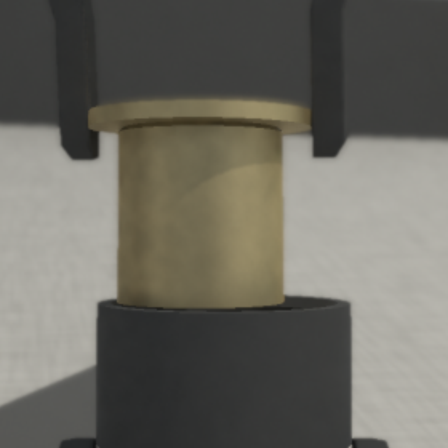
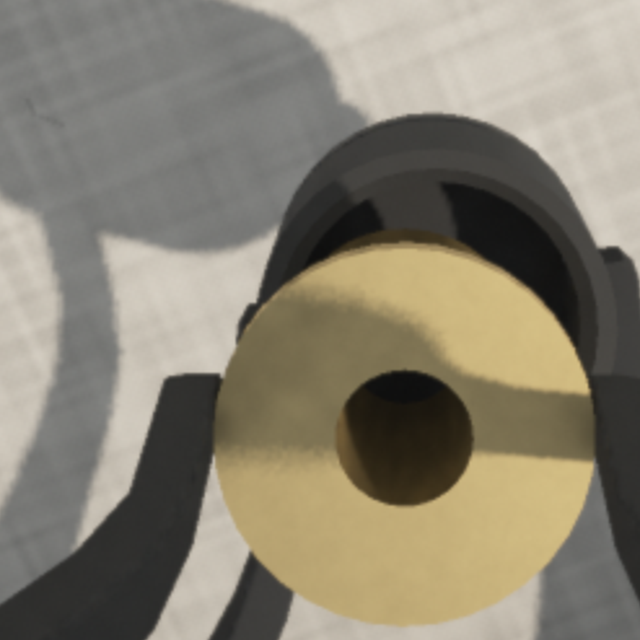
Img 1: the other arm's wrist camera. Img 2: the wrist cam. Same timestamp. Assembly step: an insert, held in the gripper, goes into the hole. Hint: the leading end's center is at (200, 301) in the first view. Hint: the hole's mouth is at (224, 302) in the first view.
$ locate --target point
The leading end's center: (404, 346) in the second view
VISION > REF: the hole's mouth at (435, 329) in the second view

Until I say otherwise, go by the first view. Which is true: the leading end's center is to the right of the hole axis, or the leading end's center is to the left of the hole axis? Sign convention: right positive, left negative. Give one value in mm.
-3.0
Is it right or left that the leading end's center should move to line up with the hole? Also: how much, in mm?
right, 3.0 mm
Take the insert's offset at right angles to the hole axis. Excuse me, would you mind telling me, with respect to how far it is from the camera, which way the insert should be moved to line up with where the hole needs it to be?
Farther from the camera
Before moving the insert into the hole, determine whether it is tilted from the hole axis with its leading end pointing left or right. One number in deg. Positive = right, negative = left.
0
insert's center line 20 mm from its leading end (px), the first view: (200, 143)
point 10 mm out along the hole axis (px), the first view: (224, 223)
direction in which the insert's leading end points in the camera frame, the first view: [0.00, 1.00, -0.05]
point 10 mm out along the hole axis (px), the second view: (438, 363)
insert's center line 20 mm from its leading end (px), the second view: (404, 421)
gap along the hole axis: 0.2 mm
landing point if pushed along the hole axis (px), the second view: (404, 345)
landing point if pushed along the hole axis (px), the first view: (200, 302)
